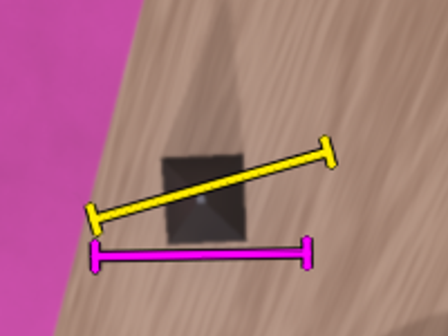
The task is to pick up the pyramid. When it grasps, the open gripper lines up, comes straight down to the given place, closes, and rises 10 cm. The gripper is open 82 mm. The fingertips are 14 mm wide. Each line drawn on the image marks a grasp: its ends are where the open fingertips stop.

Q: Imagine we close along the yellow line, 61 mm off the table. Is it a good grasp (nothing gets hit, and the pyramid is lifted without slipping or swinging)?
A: No.
